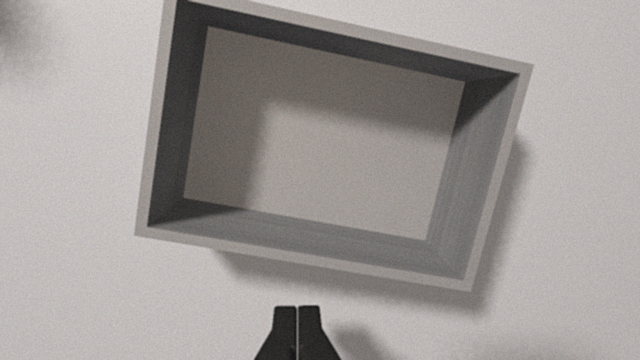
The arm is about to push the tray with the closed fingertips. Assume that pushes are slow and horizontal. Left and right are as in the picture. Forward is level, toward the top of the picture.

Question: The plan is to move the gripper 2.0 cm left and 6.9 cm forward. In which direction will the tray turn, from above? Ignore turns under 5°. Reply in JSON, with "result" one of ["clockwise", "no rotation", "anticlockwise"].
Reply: {"result": "clockwise"}
